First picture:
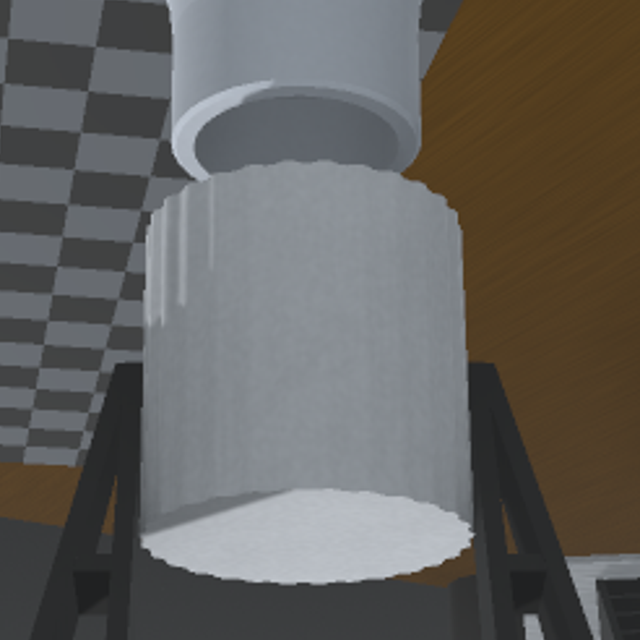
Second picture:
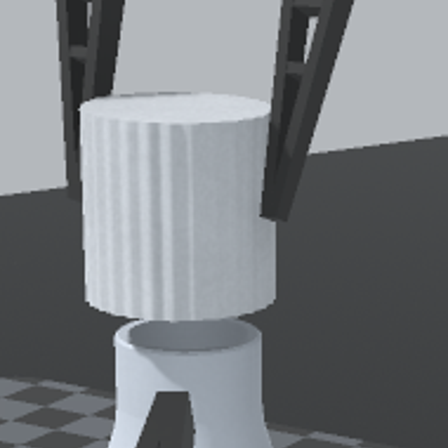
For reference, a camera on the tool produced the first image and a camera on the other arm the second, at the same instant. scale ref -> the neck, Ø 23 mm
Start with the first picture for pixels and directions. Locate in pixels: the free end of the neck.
(296, 149)
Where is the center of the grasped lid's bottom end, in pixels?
(303, 236)
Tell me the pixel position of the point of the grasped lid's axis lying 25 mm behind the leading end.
(305, 494)
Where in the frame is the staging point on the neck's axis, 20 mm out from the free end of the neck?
(297, 351)
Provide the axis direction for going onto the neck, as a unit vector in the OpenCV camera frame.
[0.00, -0.94, 0.34]
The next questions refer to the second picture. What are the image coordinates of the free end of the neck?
(188, 332)
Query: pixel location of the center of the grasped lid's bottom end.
(181, 296)
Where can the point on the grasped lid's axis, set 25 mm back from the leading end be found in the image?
(178, 134)
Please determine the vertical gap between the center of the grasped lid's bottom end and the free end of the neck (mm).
6.8 mm
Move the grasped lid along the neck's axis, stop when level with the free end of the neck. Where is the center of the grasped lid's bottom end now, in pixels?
(182, 339)
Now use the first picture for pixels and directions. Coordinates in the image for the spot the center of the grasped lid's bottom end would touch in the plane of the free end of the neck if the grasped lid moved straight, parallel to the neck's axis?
(302, 170)
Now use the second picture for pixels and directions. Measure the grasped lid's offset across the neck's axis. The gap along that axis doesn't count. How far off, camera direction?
4.0 mm too close to the camera.
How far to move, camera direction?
4.0 mm away from the camera.
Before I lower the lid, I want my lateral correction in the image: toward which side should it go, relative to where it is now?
The right.
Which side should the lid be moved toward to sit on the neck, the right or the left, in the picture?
right
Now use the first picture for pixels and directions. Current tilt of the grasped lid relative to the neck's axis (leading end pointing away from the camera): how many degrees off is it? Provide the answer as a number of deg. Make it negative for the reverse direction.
0
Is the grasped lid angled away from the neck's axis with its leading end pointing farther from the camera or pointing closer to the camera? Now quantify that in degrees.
0°
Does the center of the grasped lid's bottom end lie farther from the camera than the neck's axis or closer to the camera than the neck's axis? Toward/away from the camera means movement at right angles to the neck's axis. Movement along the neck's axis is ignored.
Farther
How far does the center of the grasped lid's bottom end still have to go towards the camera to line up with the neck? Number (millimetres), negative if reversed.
4.1
